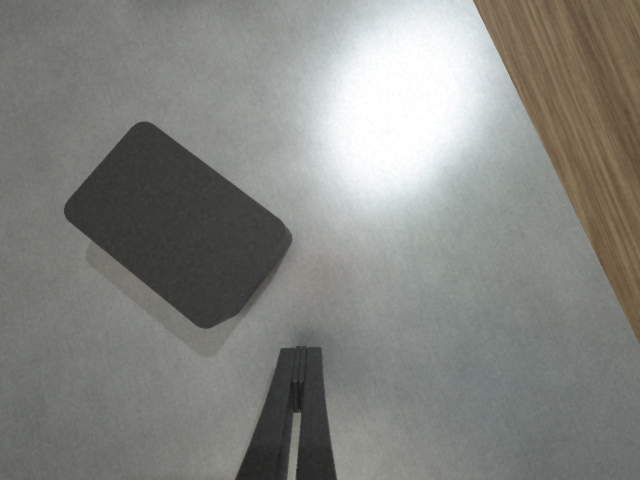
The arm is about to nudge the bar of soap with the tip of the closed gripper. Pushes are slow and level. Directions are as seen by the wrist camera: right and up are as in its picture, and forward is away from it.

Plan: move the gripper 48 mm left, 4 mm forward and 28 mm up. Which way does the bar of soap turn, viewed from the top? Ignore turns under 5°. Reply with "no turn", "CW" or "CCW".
CW
